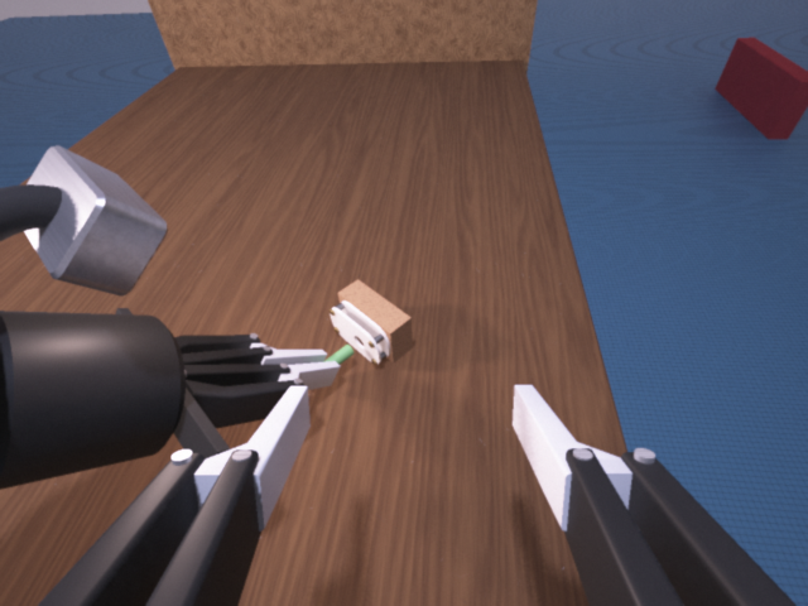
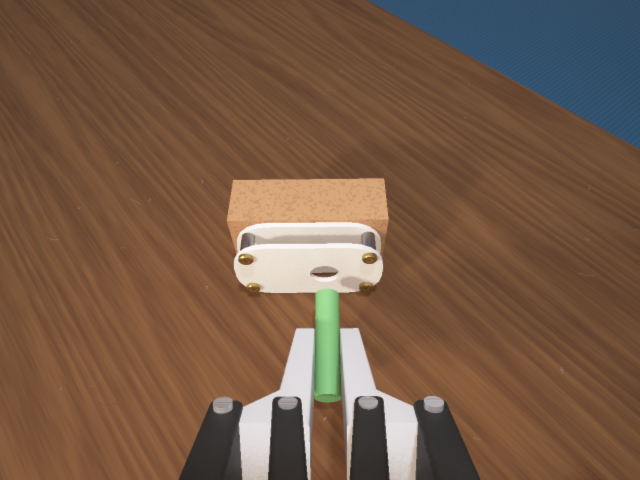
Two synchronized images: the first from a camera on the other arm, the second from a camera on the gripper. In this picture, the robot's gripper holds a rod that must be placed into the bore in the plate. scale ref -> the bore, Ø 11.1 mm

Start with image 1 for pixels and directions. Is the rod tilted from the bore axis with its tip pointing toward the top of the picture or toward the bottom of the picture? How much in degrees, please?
0°
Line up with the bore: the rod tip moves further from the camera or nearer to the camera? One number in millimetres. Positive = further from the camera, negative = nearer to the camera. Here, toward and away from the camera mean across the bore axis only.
1
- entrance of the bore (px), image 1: [359, 342]
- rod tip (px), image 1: [350, 349]
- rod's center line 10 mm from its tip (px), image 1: [339, 357]
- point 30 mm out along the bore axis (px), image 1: [326, 366]
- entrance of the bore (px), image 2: [324, 274]
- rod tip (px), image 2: [327, 294]
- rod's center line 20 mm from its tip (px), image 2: [327, 346]
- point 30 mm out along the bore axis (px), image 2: [325, 349]
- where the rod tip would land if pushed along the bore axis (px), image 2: [326, 273]
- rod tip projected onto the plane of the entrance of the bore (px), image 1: [359, 342]
